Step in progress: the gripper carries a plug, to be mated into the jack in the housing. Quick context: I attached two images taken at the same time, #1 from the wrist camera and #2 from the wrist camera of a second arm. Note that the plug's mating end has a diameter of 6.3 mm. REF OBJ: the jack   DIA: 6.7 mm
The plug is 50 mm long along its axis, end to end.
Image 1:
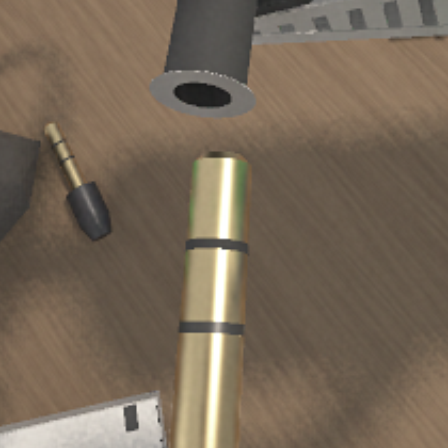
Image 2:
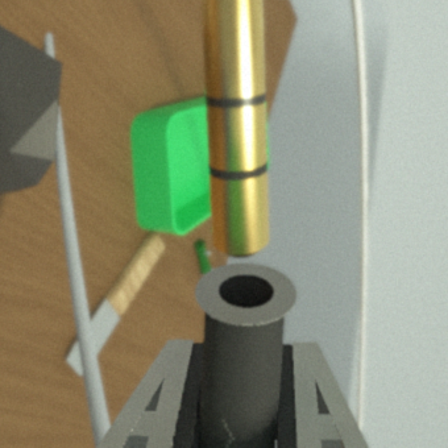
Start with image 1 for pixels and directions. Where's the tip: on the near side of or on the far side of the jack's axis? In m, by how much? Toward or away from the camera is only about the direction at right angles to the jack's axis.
0.0006 m to the near side
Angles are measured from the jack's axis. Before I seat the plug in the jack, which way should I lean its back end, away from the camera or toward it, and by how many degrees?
Toward the camera, by 4 degrees.
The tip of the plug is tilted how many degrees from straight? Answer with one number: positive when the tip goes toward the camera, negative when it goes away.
+4°
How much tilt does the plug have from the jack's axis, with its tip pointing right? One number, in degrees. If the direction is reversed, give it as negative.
-4
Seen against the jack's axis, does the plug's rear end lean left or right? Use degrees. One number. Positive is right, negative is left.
4
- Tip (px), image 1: [222, 157]
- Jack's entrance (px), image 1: [202, 95]
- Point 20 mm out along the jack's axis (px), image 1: [173, 278]
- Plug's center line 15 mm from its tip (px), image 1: [213, 306]
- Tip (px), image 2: [241, 247]
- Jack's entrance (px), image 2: [246, 290]
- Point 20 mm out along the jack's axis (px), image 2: [256, 127]
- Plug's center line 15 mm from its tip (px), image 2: [236, 115]
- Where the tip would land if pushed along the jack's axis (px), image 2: [237, 307]
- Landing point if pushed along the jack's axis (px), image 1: [231, 97]
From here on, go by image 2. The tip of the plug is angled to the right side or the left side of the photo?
It is angled to the right side.
